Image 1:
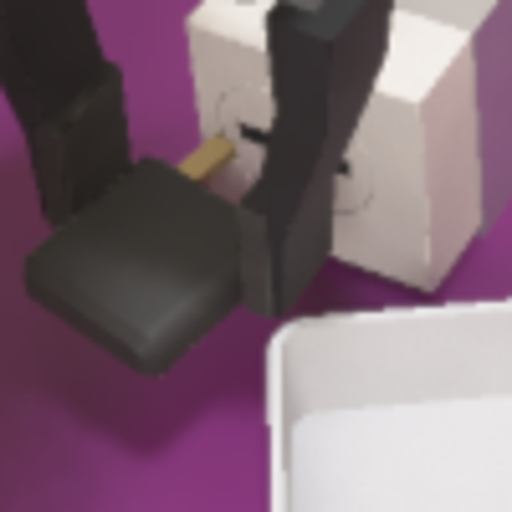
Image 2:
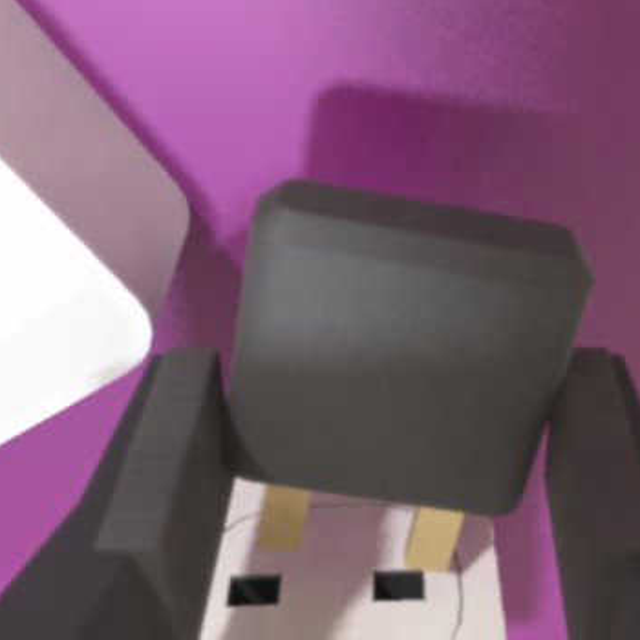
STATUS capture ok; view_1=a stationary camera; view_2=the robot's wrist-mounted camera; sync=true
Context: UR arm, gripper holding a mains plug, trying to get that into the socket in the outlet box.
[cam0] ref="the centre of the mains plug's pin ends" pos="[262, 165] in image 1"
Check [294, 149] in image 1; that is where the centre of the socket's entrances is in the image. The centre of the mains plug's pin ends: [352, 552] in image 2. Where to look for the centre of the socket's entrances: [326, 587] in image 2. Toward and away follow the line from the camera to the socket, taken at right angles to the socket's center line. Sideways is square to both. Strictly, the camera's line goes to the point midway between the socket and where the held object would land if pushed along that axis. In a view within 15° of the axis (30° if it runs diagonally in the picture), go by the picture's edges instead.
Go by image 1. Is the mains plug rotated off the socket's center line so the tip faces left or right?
right

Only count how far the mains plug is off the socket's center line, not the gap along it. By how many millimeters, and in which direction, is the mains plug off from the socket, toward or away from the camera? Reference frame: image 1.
2.3 mm away from the camera

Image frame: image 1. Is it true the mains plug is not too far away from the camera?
No

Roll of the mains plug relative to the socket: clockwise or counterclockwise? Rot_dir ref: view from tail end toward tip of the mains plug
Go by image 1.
clockwise

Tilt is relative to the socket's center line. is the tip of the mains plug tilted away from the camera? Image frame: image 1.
no

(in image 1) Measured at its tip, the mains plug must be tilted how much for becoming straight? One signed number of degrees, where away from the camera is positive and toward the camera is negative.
+7°

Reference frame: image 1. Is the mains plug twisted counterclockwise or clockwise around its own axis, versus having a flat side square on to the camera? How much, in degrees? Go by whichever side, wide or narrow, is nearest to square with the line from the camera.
counterclockwise, 33 degrees

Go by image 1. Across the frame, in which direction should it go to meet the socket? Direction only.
right

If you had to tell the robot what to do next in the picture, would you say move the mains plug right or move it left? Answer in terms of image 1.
I'd say move it right.
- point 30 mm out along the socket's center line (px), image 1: [225, 236]
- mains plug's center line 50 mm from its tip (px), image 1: [108, 301]
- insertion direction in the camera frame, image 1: [0.46, -0.54, 0.70]
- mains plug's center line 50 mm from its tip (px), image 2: [417, 273]
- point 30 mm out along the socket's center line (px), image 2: [316, 441]
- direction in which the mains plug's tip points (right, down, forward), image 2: [-0.20, 0.87, 0.46]
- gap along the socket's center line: 7.3 mm
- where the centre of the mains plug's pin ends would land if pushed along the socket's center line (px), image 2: [353, 585]
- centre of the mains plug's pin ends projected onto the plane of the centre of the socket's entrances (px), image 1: [279, 145]

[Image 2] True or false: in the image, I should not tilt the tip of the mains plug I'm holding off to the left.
True

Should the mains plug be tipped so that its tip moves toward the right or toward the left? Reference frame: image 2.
Its tip should move toward the right.

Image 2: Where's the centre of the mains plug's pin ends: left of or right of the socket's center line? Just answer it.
right
